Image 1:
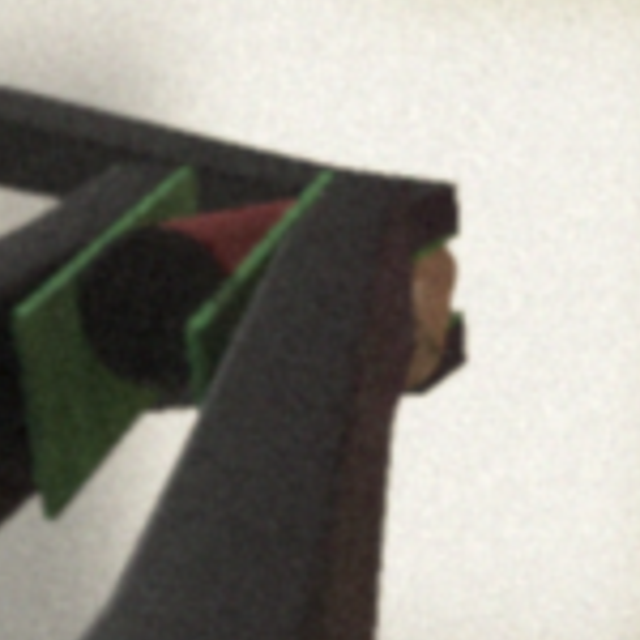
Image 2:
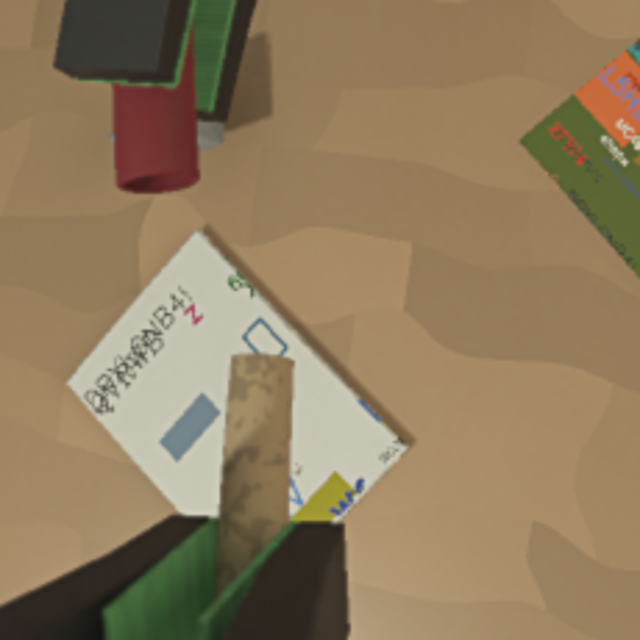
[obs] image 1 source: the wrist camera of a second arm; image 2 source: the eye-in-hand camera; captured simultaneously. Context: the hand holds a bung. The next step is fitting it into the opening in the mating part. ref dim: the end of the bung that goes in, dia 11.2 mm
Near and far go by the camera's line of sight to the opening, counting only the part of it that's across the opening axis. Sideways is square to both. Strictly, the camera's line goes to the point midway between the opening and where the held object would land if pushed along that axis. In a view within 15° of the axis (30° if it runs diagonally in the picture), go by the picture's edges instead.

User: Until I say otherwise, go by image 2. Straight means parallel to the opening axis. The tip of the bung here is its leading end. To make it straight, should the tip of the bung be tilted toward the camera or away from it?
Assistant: The tip should be tilted 5° toward the camera.
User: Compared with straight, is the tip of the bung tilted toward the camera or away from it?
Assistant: The tip is tilted 5° away from the camera.
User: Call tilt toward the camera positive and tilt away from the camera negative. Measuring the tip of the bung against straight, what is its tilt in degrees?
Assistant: -5°
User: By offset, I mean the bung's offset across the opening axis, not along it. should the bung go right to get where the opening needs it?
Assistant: no
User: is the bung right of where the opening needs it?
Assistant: yes
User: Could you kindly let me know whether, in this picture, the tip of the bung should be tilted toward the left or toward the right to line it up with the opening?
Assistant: The tip should be tilted toward the left.
